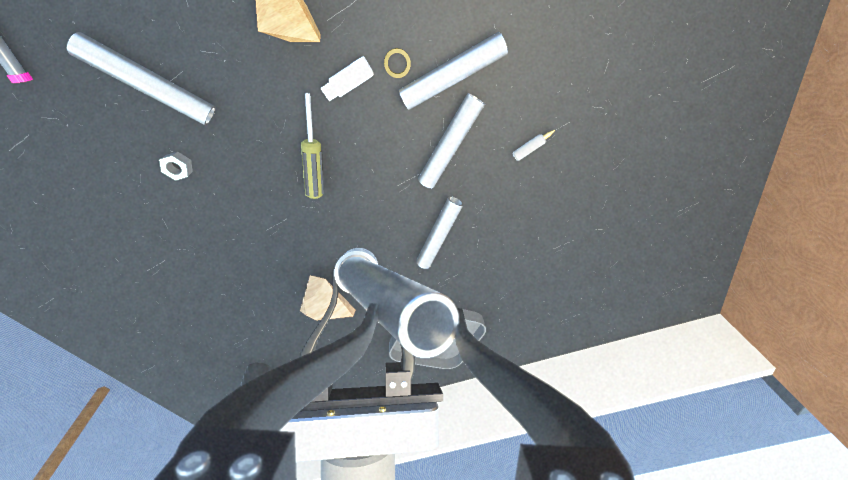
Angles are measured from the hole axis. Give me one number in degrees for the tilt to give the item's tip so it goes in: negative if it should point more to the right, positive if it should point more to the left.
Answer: -15.9°

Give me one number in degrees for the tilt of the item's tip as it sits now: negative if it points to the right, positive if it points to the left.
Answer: +15.9°

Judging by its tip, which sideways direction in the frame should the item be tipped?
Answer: Right
